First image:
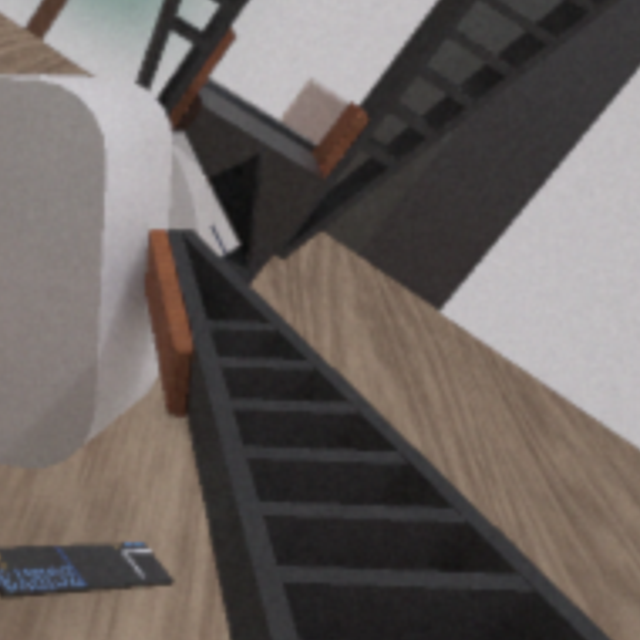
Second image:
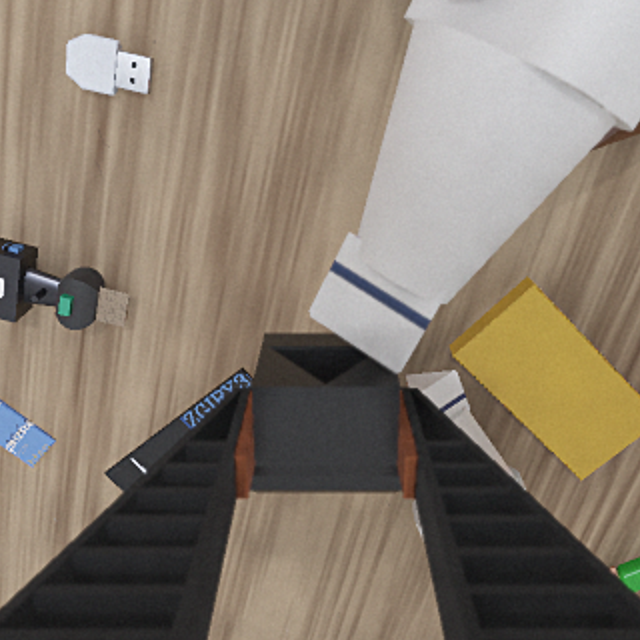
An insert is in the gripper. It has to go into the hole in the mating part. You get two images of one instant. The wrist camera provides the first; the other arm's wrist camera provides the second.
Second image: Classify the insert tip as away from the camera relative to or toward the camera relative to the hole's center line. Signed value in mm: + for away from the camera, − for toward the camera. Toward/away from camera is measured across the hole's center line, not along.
1.3
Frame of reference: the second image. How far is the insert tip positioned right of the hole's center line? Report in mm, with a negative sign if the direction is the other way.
8.2
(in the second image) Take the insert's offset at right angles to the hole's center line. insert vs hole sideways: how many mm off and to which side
8.2 mm, right
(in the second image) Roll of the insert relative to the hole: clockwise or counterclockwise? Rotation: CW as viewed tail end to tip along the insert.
Counterclockwise
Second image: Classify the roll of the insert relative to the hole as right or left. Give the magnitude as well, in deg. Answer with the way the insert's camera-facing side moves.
Right, 33°
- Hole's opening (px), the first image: [217, 213]
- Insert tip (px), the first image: [180, 203]
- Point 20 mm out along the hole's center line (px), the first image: [231, 254]
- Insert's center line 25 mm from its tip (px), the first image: [142, 217]
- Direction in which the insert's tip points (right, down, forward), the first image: [0.39, -0.11, 0.91]
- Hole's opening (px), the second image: [326, 357]
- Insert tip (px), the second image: [364, 341]
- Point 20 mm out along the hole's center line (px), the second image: [326, 266]
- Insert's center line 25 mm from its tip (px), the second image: [420, 237]
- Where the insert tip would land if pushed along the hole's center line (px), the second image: [363, 355]
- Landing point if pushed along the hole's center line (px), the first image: [179, 196]
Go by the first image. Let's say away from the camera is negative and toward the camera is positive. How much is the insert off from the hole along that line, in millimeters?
+5.7 mm
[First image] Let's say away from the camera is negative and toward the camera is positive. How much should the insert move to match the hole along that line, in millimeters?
-5.7 mm
